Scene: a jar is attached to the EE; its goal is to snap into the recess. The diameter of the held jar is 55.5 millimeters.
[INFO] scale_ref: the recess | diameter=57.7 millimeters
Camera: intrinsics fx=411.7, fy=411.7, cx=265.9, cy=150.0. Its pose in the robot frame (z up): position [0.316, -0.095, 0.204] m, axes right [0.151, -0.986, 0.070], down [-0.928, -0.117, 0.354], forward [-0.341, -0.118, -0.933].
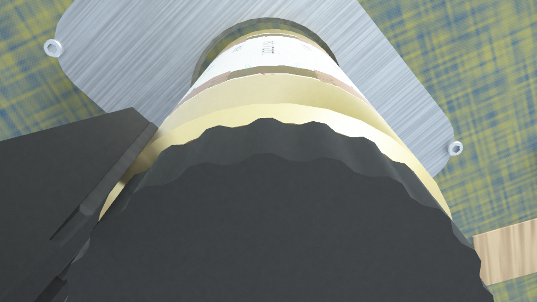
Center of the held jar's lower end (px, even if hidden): (272, 101)
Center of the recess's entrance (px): (267, 98)
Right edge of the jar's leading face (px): (338, 101)
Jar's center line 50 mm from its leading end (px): (273, 146)
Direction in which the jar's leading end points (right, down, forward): [0.01, -0.37, 0.93]

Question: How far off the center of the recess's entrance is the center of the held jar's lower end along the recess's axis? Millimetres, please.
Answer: Hard to tell from nearly end-on: roughly 0 to 8 mm. A side view would help.
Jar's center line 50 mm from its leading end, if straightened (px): (287, 144)
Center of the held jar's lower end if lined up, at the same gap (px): (268, 99)

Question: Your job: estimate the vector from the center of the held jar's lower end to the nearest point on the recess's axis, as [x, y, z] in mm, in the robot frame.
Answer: [0.5, 2.0, 0.0]

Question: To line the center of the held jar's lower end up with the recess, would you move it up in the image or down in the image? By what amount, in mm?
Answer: Up, 0.8 mm

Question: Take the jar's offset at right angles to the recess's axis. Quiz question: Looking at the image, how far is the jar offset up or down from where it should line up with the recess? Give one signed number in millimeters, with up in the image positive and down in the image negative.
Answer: -0.8 mm

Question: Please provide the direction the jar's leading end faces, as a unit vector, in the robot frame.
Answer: [0.02, -0.08, -1.00]

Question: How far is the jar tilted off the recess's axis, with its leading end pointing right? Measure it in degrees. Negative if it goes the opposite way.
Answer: 5

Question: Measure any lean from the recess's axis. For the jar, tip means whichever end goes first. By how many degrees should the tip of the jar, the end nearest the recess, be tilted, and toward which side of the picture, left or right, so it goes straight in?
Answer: 5° to the left

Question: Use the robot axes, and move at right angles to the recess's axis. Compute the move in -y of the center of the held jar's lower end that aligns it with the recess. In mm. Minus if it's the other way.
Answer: -2.0

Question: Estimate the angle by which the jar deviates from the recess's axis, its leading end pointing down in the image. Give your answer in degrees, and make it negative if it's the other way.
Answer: -1

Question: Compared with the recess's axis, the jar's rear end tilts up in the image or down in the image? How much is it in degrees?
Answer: Down, 1 degree
